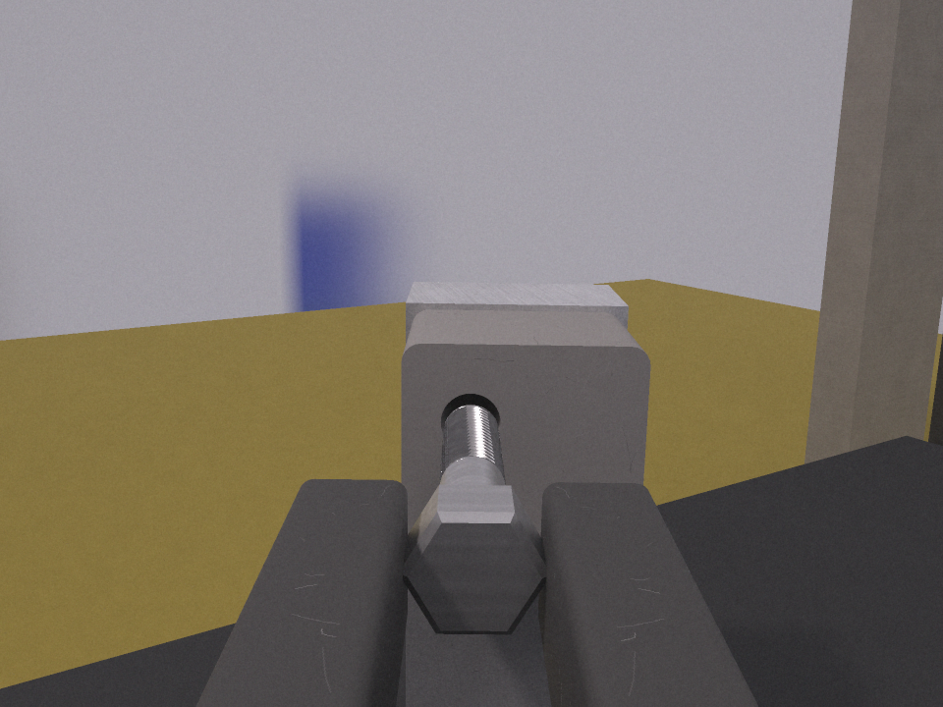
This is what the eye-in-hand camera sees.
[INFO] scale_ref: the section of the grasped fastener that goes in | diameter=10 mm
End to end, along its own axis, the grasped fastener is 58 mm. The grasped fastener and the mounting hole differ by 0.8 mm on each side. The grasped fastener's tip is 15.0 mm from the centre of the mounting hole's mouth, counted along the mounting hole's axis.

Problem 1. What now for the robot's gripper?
Move the grasped fastener 3 mm farther from the camera. Then slide it straight in.
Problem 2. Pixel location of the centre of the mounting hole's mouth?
[470, 422]
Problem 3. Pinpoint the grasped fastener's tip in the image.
[470, 430]
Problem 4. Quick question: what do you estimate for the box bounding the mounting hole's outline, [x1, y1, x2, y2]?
[441, 393, 500, 450]
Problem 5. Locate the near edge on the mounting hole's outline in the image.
[470, 393]
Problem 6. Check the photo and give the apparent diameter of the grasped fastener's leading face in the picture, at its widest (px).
54 px
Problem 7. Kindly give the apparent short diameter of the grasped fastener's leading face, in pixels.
51 px
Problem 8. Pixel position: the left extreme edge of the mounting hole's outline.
[440, 422]
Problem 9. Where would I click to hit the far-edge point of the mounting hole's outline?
[470, 450]
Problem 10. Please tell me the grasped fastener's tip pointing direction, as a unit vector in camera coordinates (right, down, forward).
[-0.01, -0.22, 0.98]
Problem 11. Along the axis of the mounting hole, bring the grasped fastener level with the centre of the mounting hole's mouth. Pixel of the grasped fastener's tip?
[470, 406]
